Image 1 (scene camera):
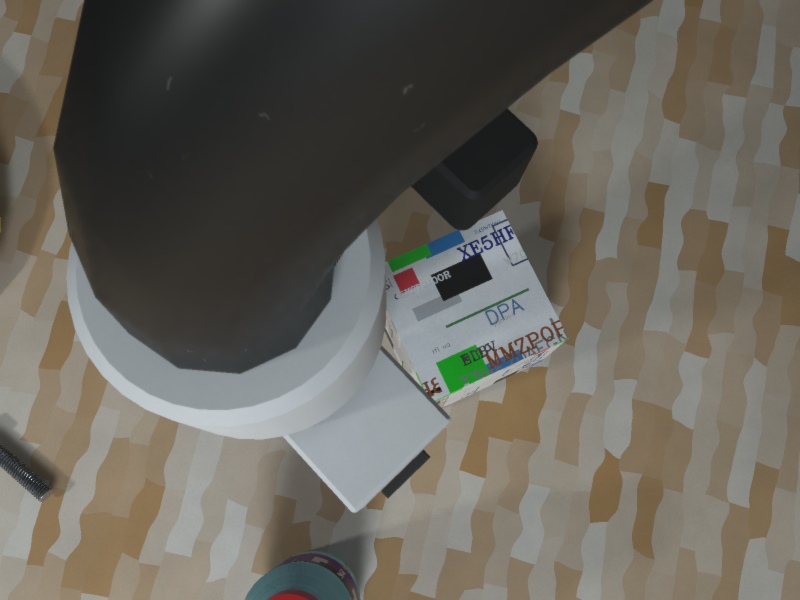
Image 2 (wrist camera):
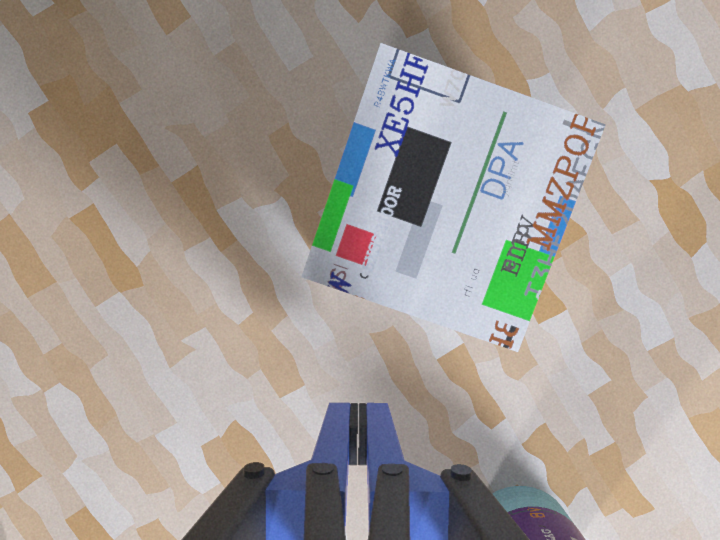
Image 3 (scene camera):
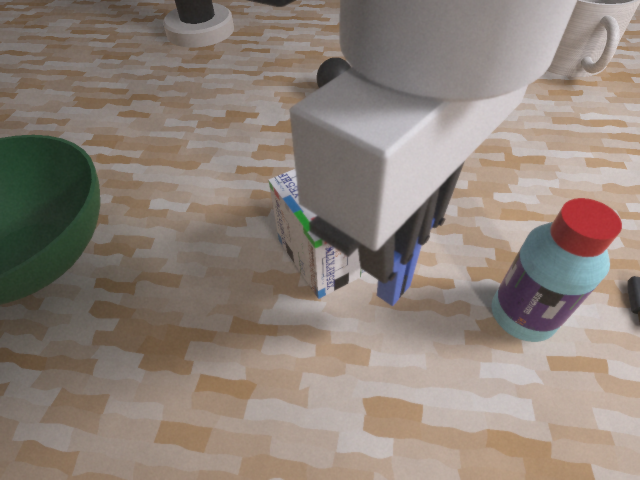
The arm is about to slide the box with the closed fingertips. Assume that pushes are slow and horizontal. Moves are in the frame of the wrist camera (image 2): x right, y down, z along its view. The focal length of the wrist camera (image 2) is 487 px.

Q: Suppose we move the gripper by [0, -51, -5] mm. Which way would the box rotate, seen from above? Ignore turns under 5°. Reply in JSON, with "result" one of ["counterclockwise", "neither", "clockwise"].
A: {"result": "clockwise"}

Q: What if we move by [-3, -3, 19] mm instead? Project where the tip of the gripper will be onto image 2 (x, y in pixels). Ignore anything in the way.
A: [350, 395]

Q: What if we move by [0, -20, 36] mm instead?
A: [359, 340]

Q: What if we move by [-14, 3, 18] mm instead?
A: [318, 413]
